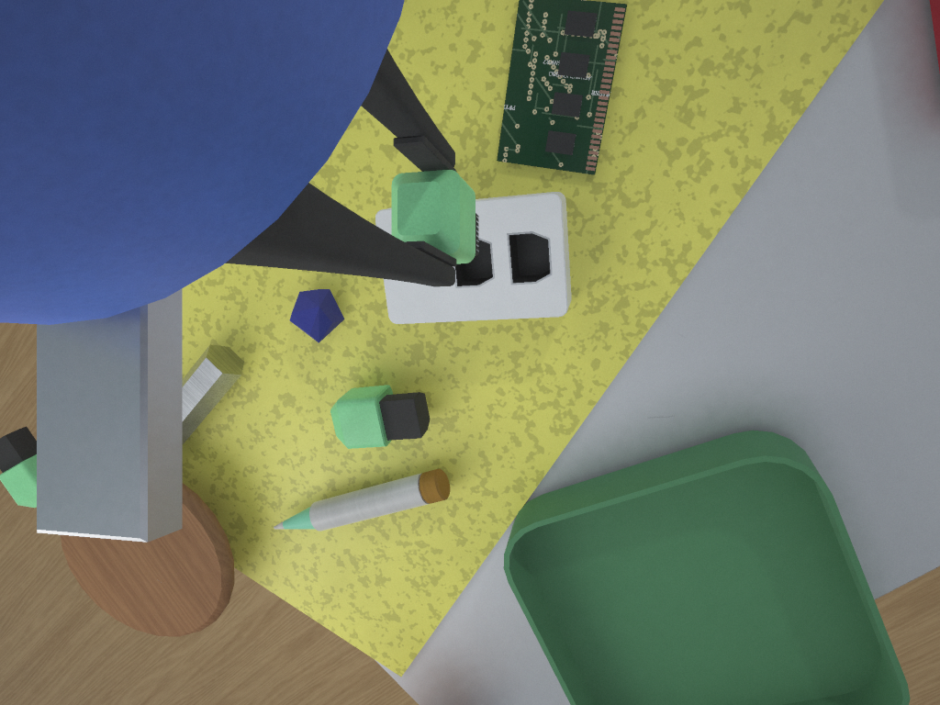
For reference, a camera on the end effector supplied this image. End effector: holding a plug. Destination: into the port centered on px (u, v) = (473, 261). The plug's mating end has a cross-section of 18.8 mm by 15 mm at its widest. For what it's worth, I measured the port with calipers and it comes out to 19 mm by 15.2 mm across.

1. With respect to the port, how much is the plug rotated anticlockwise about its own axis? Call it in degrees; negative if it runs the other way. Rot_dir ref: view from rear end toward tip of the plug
-2

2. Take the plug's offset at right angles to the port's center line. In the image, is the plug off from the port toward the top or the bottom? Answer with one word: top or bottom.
top

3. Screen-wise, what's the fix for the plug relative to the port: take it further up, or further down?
Take it further down on the screen.

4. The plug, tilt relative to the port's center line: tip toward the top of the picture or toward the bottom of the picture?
Down

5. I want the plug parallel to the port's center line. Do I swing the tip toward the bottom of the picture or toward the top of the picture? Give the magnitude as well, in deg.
16° up

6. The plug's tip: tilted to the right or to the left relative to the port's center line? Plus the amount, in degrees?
1° right

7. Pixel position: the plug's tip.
(457, 236)

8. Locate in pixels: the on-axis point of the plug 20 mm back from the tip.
(441, 224)

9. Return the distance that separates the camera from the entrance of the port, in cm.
25.2 cm

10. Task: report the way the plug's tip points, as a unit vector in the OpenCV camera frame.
[0.24, 0.00, 0.97]

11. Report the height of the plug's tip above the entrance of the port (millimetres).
31.5

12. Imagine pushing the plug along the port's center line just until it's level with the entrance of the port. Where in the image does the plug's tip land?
(477, 227)
